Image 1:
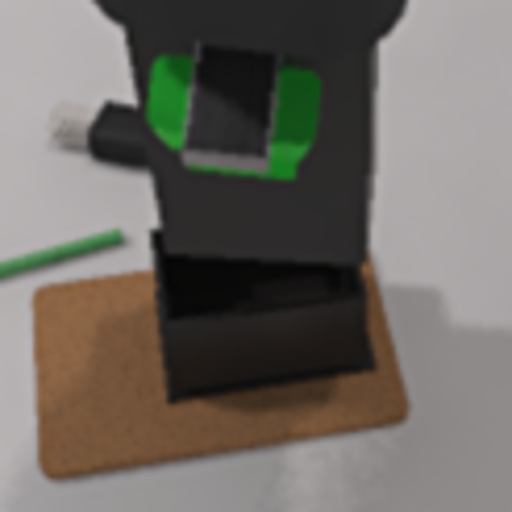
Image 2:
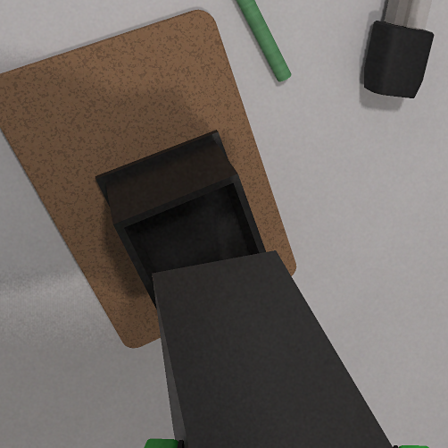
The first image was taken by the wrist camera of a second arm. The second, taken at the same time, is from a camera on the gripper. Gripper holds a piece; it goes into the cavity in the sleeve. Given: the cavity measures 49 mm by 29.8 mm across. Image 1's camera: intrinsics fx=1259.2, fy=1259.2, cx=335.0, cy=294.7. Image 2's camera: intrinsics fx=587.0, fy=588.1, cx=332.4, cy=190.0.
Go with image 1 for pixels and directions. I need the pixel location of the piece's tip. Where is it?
[273, 213]
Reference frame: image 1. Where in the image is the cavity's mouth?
[256, 262]
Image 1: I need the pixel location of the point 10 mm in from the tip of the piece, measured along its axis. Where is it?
[270, 186]
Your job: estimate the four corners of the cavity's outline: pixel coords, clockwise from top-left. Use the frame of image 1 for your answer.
[156, 233], [339, 206], [360, 292], [167, 321]
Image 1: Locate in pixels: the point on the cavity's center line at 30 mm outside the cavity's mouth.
[248, 182]
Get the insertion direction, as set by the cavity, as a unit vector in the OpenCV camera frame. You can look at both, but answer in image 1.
[0.02, 0.62, 0.78]
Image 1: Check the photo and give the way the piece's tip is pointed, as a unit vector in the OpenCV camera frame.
[0.01, 0.60, 0.80]
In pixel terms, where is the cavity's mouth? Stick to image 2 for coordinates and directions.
[211, 277]
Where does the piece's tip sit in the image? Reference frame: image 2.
[222, 342]
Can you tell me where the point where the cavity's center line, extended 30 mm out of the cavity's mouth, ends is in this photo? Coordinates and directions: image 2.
[238, 341]
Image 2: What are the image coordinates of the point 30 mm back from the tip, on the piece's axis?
[252, 431]
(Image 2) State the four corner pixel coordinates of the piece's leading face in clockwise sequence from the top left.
[151, 272], [275, 249], [280, 400], [173, 429]
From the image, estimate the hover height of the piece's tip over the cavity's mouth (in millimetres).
22 mm
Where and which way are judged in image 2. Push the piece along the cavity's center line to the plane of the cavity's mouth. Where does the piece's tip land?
[204, 296]
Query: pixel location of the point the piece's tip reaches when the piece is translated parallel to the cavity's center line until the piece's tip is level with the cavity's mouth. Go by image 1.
[277, 270]
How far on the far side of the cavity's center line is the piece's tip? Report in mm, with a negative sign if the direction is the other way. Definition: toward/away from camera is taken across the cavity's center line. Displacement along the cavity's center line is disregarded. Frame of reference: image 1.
-3
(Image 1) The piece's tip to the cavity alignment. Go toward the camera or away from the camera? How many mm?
away, 3 mm
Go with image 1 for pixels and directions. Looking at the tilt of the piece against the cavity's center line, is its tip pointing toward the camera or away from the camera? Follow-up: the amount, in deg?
away, 1.5°
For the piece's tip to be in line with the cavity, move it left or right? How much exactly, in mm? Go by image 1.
left, 5 mm
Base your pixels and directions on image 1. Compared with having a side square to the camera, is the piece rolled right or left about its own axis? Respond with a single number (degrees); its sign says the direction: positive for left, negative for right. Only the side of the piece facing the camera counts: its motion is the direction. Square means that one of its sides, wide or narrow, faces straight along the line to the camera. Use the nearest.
9.8
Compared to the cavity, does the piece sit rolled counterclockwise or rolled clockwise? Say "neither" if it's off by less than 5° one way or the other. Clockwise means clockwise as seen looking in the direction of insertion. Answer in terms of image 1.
clockwise
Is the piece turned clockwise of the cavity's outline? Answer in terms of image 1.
Yes.
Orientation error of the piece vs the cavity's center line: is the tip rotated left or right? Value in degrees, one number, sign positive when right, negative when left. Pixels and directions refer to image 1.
-0.2
